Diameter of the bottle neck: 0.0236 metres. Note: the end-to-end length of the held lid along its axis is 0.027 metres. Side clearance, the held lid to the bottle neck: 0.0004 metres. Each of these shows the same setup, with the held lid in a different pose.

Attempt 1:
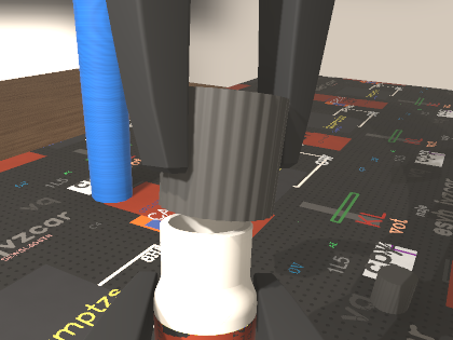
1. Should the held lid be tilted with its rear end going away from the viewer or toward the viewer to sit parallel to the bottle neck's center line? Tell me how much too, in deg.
Toward, 3°
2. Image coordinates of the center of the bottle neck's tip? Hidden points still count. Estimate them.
[206, 221]
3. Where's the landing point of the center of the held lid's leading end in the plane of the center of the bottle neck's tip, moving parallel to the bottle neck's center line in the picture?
[215, 220]

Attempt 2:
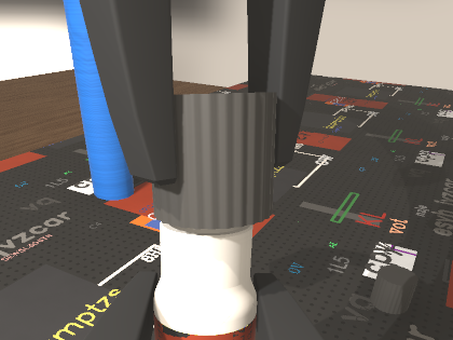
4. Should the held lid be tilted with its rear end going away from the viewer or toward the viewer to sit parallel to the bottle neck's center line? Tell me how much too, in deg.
0°
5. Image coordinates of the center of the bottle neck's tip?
[206, 221]
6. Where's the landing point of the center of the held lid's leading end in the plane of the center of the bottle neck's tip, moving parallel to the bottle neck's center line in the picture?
[212, 224]

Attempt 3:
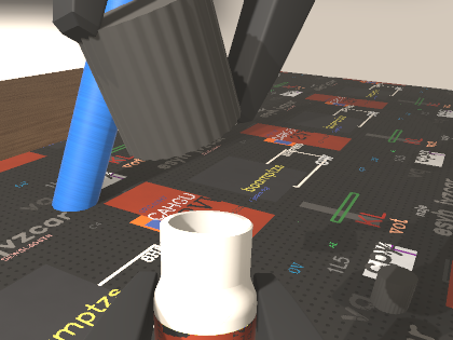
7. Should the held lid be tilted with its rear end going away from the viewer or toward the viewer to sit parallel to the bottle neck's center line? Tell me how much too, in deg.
Away, 18°
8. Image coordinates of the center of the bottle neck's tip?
[206, 221]
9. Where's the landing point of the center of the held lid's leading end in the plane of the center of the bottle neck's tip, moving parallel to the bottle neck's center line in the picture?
[183, 217]

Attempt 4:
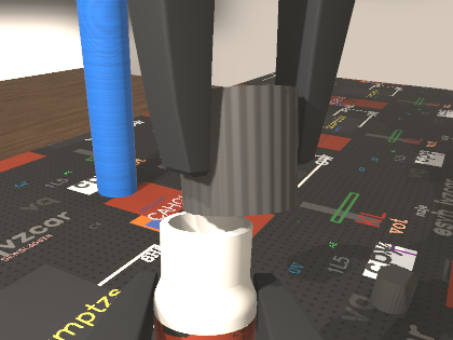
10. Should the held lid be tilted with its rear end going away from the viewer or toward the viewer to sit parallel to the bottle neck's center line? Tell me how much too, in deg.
Toward, 6°
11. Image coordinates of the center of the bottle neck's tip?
[206, 221]
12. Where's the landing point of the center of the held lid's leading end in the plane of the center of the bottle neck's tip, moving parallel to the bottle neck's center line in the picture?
[238, 220]

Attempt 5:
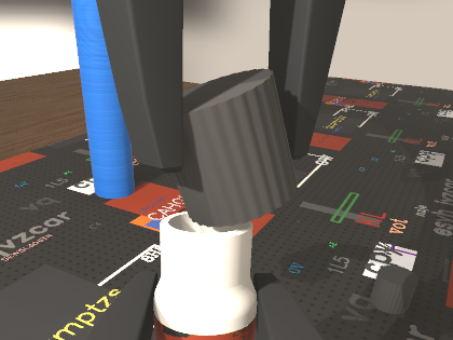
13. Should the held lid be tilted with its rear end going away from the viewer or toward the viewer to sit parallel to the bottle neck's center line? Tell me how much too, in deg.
Away, 12°
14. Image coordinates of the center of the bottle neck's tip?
[206, 221]
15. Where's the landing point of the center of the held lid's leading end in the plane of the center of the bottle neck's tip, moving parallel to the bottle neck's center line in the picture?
[240, 217]

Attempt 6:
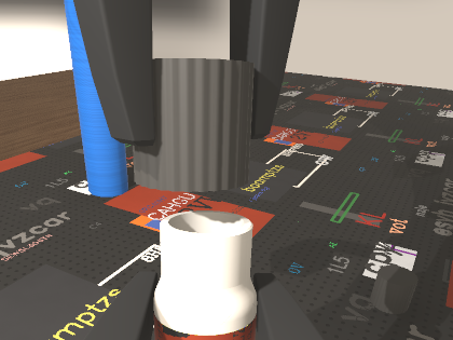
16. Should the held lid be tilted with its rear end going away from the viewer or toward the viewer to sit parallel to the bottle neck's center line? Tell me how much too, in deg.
0°
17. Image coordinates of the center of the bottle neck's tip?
[206, 221]
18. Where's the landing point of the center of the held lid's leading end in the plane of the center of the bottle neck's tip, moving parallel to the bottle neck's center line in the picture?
[191, 216]

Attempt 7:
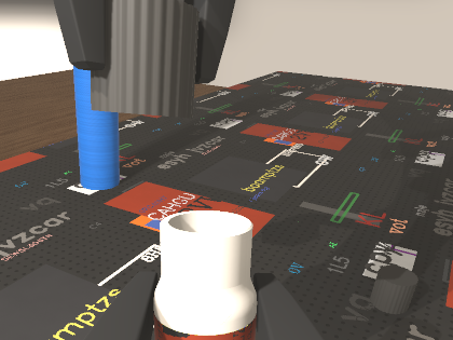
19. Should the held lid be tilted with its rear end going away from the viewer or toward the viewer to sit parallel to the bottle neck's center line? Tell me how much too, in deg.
Toward, 2°
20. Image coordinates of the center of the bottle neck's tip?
[206, 221]
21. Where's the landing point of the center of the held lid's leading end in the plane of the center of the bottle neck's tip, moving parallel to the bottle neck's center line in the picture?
[146, 198]
